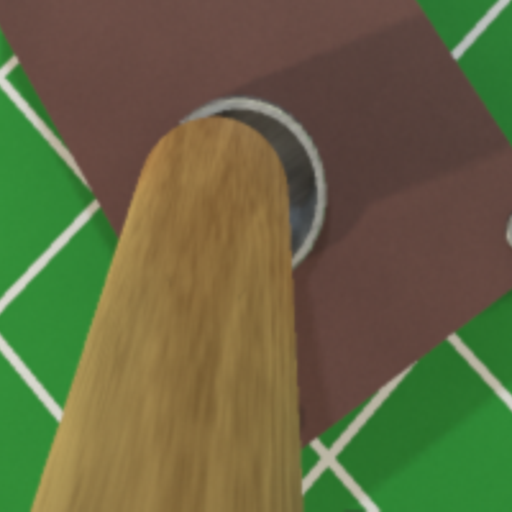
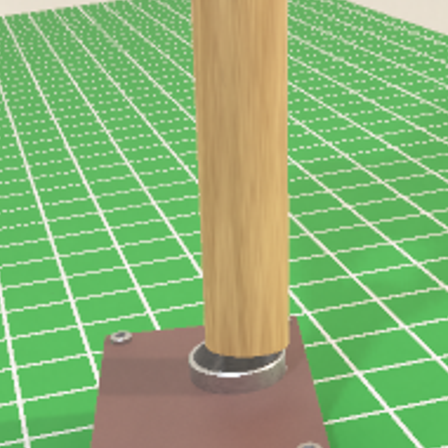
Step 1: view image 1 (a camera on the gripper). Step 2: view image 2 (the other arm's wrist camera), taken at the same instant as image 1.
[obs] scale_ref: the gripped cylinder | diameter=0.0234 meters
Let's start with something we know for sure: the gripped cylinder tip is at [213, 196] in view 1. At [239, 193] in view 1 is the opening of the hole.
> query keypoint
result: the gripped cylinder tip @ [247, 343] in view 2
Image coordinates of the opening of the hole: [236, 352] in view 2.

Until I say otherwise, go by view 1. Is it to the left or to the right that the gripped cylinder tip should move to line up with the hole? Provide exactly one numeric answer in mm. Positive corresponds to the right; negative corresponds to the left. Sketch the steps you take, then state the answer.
Tip at [213, 196], hole at [239, 193]
Gap along the axis ≈ 3.7 mm
Pushed straight in, it lands at [214, 192]
Its miss has a component of 25.1 px to the left
Scale that way ≈ 6.34 px/mm
Offset = 25.1 / 6.34 = 4.0 mm
=> 4.0

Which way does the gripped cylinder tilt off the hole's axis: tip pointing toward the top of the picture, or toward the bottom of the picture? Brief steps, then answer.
Tip at [213, 196]
50 mm back along its center line: [195, 323]
If it were straight, that would be at [195, 267]
The difference has a component of 57.5 px toward the bottom of the picture
At about 9.43 px/mm, that's 57.5 / 9.43 = 6.1 mm
Its rear end leans asin(6.1 / 50) = 7° that way, so its tip points toward the top of the picture
=> up
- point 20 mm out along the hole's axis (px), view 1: [235, 216]
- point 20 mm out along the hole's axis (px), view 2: [229, 286]
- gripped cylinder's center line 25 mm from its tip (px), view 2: [245, 254]
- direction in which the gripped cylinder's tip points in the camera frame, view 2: [0.03, 0.89, 0.45]
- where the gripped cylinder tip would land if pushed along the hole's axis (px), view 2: [248, 354]

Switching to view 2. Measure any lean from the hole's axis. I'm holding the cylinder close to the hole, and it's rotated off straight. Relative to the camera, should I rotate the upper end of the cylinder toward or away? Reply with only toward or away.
toward

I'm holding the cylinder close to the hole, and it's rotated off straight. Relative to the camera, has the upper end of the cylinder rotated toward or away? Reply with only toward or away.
away
